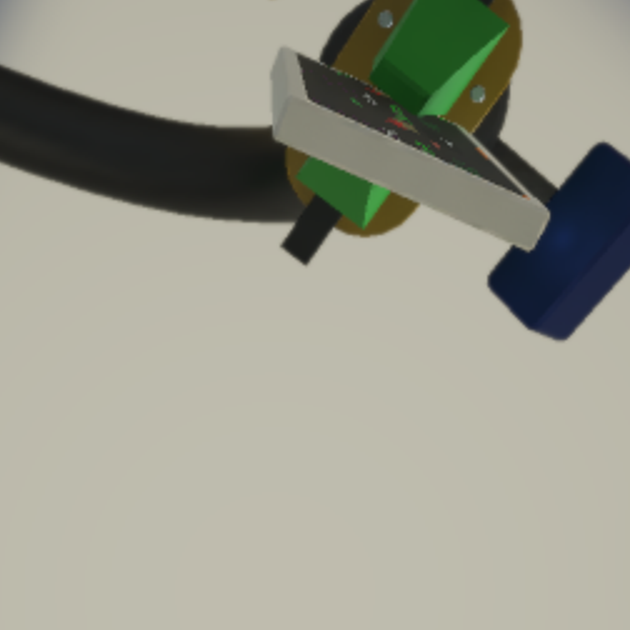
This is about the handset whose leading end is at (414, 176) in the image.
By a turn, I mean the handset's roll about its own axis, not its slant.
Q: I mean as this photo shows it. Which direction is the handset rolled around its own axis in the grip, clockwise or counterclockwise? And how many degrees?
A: Counterclockwise, 12°
